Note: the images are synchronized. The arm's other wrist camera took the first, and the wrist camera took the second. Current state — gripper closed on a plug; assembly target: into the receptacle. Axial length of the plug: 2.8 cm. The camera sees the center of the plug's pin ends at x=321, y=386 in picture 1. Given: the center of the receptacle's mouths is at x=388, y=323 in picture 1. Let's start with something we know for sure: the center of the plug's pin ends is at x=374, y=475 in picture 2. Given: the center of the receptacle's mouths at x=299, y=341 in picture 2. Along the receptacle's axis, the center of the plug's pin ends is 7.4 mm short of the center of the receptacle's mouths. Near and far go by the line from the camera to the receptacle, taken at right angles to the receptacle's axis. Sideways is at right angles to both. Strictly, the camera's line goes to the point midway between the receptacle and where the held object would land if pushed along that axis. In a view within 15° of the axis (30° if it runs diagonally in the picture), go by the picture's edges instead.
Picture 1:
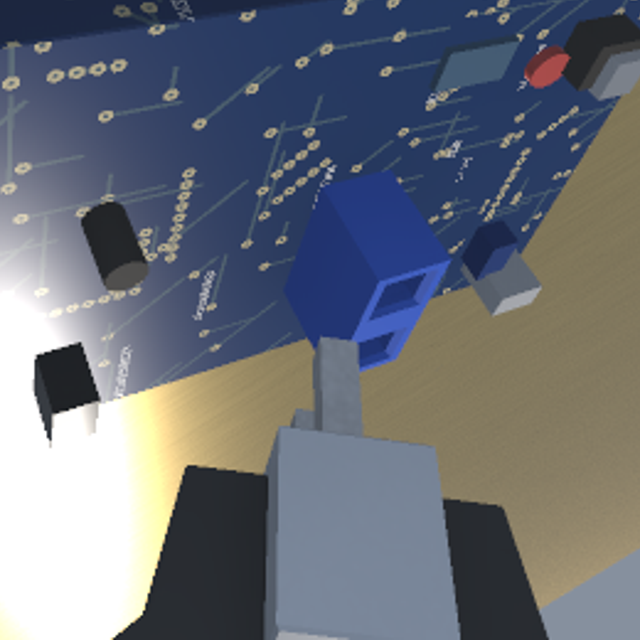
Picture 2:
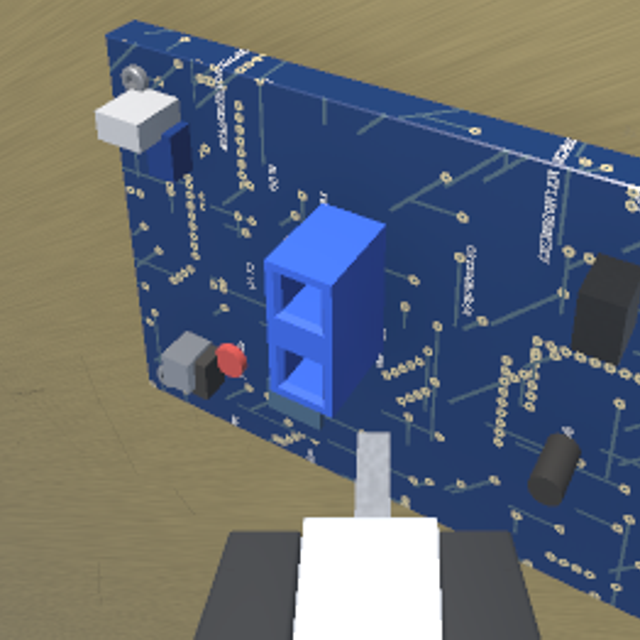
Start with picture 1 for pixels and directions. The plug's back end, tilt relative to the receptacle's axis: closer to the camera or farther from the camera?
closer
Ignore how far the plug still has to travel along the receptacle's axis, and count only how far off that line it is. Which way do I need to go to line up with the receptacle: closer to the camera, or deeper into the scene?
Deeper into the scene.
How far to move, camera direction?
13.8 mm away from the camera.
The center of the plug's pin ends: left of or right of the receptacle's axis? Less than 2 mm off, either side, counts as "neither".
left
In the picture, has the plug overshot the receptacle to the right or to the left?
It has overshot to the left.
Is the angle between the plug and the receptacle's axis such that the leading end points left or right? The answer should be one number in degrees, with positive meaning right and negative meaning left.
21
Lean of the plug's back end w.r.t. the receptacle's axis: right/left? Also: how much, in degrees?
21° left
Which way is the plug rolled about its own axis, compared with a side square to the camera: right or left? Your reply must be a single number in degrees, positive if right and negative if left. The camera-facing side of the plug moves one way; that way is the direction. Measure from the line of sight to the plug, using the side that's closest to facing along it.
13
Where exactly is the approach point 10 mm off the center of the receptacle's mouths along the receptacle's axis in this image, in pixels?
x=433, y=400
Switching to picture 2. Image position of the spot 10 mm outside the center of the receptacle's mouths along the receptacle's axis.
x=252, y=395
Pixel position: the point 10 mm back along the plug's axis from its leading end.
x=372, y=561
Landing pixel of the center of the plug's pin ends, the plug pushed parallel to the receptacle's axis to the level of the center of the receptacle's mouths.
x=403, y=430
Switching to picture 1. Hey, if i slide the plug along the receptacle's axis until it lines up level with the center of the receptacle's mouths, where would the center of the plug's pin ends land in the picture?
x=289, y=324
